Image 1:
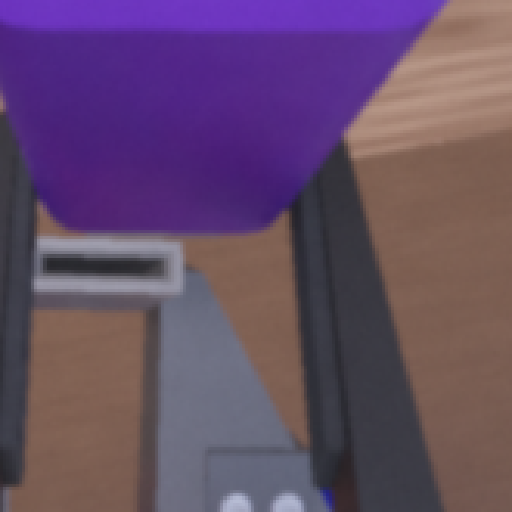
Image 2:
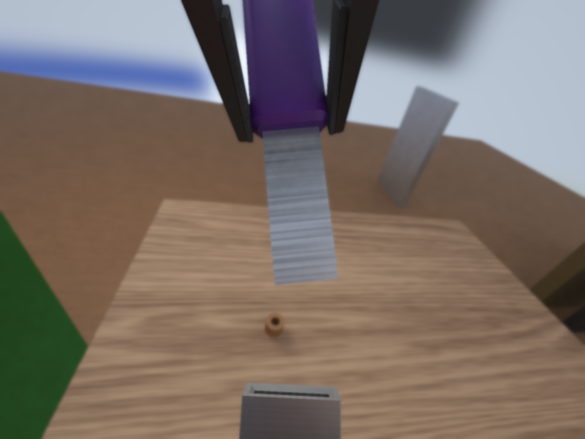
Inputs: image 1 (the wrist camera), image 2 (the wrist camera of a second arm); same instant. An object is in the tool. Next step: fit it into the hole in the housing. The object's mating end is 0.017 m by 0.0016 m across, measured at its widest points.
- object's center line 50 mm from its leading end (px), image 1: (164, 161)
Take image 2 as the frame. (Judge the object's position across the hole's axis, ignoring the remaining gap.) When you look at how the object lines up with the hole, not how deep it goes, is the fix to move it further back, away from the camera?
No
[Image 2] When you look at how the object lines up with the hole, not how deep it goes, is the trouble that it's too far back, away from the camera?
Yes
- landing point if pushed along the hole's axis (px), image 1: (124, 258)
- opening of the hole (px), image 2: (291, 391)
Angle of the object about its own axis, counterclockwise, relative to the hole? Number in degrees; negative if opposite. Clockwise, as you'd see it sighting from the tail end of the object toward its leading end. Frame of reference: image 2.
0
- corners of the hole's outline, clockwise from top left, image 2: (254, 386), (328, 390), (330, 395), (252, 391)
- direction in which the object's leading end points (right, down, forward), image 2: [0.10, 0.97, -0.20]
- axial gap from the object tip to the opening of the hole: 0.0257 m
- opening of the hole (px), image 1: (104, 265)
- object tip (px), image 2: (306, 282)
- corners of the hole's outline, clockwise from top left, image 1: (42, 253), (167, 256), (167, 277), (41, 273)
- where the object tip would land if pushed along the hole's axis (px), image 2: (303, 389)
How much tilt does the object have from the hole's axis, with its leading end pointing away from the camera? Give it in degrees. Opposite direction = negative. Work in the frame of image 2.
1
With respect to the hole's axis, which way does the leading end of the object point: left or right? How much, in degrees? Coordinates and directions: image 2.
right, 8°
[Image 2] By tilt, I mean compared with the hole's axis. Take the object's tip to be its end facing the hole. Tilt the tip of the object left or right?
Left
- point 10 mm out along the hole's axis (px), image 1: (113, 256)
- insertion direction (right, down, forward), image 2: [-0.04, 0.98, -0.21]
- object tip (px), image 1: (152, 234)
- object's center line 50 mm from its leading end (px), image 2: (288, 115)
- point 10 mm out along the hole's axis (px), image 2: (293, 346)
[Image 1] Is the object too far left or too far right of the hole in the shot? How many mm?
Right, 2.9 mm
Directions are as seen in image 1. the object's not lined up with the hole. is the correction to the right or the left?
to the left
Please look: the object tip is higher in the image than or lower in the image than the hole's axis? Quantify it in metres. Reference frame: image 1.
higher, 0.0010 m
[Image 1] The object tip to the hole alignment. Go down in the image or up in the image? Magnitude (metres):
down, 0.0010 m
